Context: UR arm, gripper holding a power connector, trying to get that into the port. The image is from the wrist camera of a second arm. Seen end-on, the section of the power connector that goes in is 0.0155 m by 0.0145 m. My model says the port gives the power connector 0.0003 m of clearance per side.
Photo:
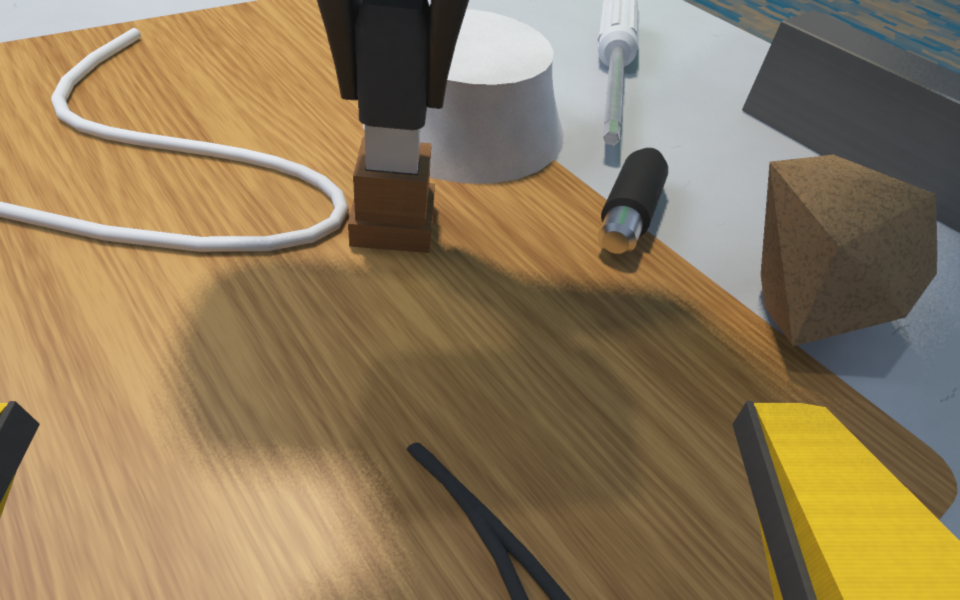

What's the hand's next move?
It's lined up and straight, so slide it straight in.
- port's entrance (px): (393,158)
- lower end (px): (394,158)
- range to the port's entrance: 20.4 cm
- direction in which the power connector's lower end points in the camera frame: [-0.10, 0.68, 0.72]
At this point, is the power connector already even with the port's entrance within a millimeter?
yes
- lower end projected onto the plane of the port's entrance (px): (394,159)
